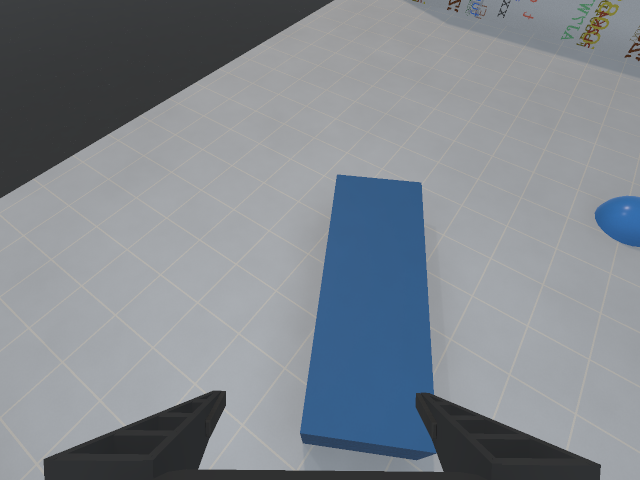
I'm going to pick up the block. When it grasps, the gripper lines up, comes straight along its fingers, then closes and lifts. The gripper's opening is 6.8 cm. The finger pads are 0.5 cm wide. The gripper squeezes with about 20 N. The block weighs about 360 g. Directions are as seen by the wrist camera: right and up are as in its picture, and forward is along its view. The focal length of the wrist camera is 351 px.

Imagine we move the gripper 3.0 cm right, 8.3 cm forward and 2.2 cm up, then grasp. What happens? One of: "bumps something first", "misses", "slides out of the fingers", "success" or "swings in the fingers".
success

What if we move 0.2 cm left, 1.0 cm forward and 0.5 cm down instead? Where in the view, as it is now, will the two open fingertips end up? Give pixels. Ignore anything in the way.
[227, 400] and [402, 402]

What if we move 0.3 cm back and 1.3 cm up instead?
[224, 365] and [417, 367]

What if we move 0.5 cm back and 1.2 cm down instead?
[222, 438] and [419, 440]

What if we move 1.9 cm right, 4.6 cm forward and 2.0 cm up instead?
[290, 314] and [428, 316]
